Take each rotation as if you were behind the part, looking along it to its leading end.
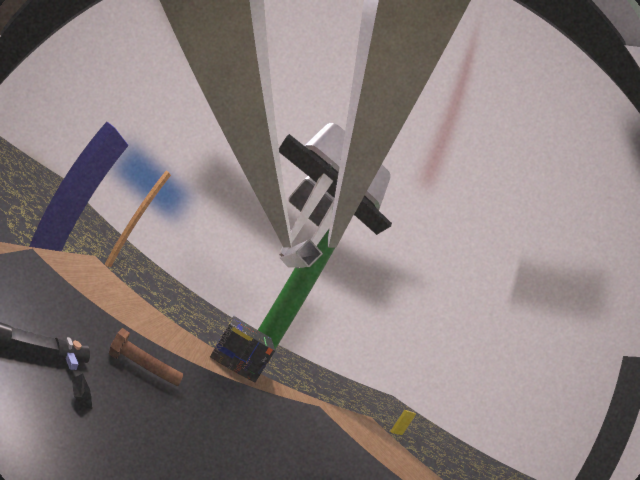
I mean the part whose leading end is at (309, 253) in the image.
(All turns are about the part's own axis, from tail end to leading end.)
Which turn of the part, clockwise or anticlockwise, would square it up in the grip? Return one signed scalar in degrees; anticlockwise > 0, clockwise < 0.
-11
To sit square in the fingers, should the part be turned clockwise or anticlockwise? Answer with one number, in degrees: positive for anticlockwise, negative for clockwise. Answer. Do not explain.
-11
